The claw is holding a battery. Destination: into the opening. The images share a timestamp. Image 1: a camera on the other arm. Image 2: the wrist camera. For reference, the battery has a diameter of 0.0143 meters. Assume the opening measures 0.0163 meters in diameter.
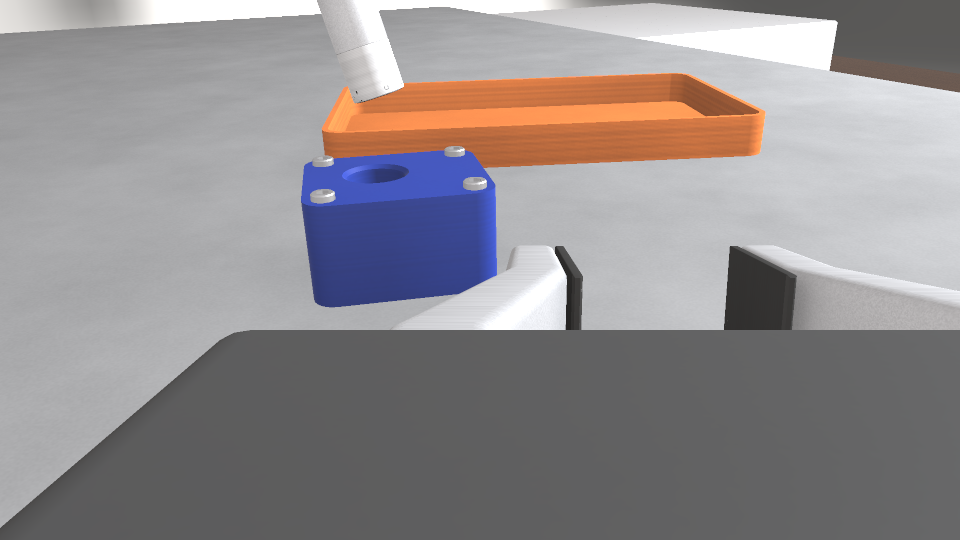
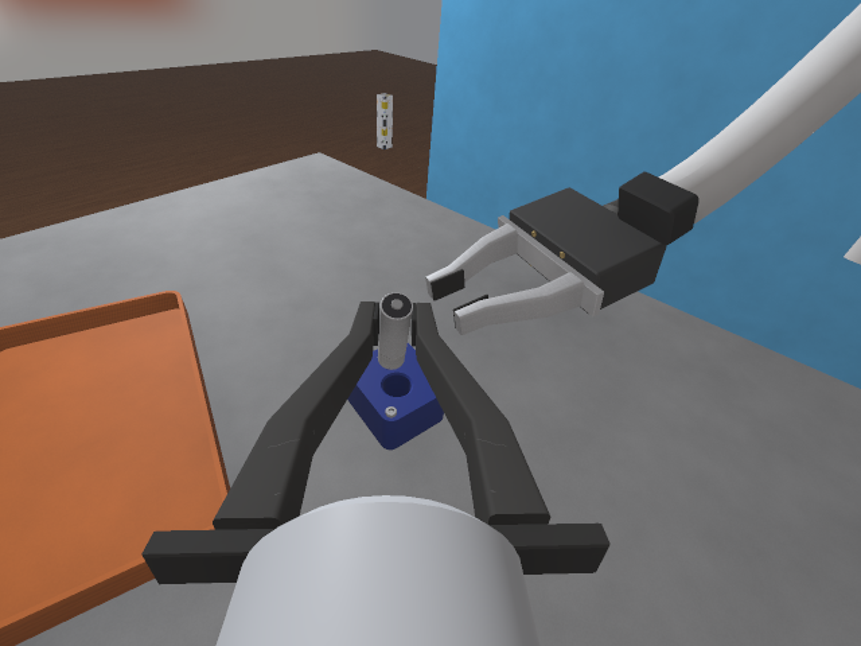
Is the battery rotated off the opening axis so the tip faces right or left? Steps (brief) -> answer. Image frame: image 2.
Tip at [391, 357]
50 mm back along its center line: [396, 305]
If it were straight, that would be at [393, 281]
The difference has a component of 4.5 px right
At about 2.27 px/mm, that's 4.5 / 2.27 = 2.0 mm
Its rear end leans asin(2.0 / 50) = 2° that way, so its tip points left
Final answer: Left
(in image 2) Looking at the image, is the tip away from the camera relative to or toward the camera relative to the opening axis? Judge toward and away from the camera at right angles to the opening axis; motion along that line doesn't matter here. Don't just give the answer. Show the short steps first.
Image 2: tip at [391, 357], opening at [397, 384]
Image 1: tip at [379, 95], opening at [375, 173]
Let g be the gap along the axis, d the offset away from image 2's camera, and s the offset to the right in image 2
s ≈ -3.8 mm
In image 2 it looks 13.9 mm out along the axis: 0.64 g + 0.77 d + 0.01 s = 13.9
In image 1 it looks 20.7 mm out along the axis: 0.96 g - 0.15 d - 0.24 s = 20.7
Solving: g = 20.7 mm, d = 0.9 mm
Final answer: Away
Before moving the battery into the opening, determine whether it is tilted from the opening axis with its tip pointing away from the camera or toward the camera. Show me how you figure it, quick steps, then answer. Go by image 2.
If it were straight, the battery would be seen about 44° from end-on
It's seen about 27° from end-on
Its rear end leans 44 - 27 = 17° toward the camera, so its tip points away from the camera
Final answer: Away
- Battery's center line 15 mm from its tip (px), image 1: [359, 40]
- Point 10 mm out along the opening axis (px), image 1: [372, 137]
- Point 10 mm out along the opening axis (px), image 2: [397, 372]
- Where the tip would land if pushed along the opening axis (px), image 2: [390, 383]
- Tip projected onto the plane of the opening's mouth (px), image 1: [385, 169]
